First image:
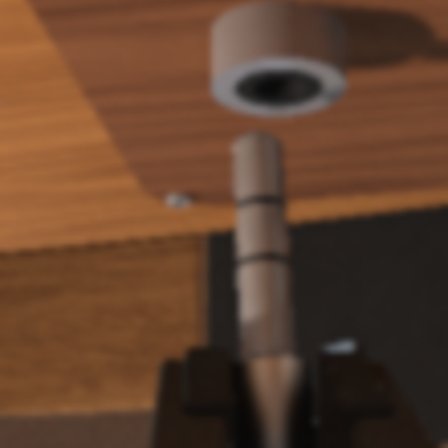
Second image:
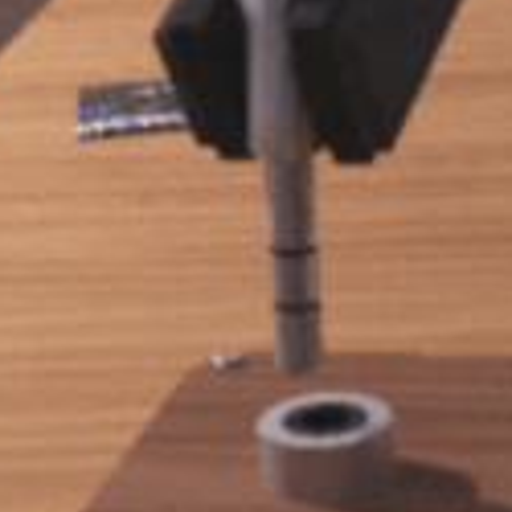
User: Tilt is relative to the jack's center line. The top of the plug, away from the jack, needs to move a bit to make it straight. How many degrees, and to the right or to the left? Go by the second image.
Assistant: 2° to the left

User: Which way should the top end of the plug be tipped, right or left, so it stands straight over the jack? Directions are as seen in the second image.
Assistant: It should be tipped left.

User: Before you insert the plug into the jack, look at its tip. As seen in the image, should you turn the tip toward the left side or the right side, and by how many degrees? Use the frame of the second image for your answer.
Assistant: The right side, 2 degrees

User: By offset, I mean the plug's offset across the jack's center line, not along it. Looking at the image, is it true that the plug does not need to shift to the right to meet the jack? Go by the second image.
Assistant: No
